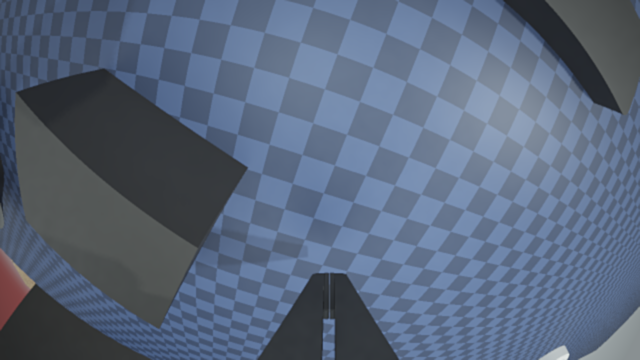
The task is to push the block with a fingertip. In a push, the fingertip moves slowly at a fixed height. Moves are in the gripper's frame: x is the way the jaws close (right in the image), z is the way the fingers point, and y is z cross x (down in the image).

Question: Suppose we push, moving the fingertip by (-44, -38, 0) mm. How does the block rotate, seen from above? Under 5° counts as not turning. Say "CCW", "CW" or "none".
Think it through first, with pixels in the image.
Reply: The push goes from (329, 277) to (193, 189).
In the image, it goes mostly left.
The center of mass is at (114, 197). Projected to the push's height, it's at (125, 188).
The push's line passes above the center of mass.
Pushing left, above the center of mass, turns it counterclockwise.
Answer: CCW

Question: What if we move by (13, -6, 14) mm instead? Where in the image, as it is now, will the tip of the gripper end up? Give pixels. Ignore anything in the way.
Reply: (360, 240)
